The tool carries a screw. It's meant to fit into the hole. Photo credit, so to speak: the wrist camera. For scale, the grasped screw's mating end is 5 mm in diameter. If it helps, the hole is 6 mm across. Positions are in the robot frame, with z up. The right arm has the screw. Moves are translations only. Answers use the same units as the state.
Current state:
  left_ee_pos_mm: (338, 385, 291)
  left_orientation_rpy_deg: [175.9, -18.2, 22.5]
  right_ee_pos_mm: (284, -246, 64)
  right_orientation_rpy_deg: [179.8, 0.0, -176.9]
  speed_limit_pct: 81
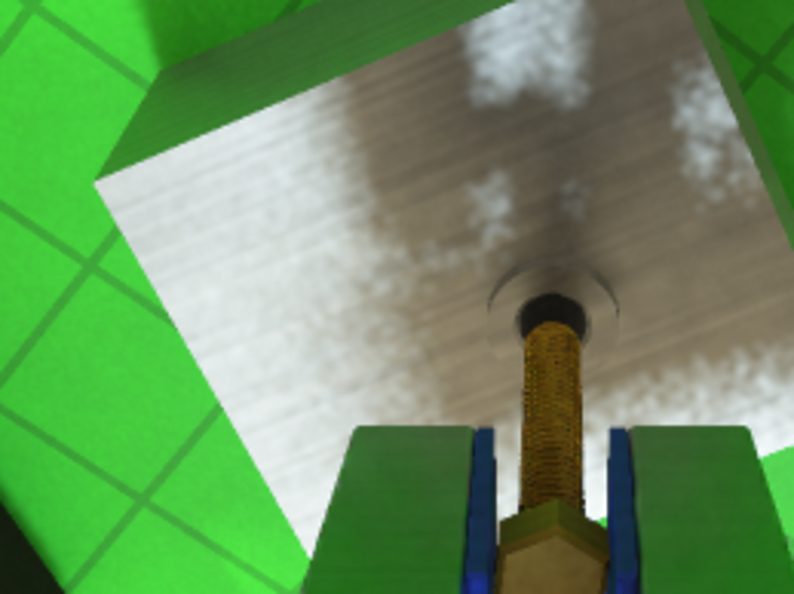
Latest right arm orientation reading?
[179.8, 0.0, -176.9]
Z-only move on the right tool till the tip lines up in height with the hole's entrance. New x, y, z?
(284, -246, 61)
